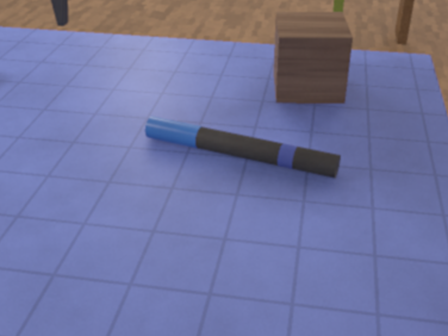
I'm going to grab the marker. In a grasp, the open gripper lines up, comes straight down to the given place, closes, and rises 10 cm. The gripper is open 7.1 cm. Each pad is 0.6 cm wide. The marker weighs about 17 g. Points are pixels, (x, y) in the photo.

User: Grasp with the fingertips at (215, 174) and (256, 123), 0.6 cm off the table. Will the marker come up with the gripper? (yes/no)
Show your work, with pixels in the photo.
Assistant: Way in: clear.
The fingers overlap it by 1.0 cm from their tips.
Width at the pads: 1.5 cm
Once gripped, the pads press on it head-on.
Weight: about 17 g
Center of mass: (238, 145), 0.1 cm horizontally from the middle of where it's gripped
The pads can hold that.
Answer: yes
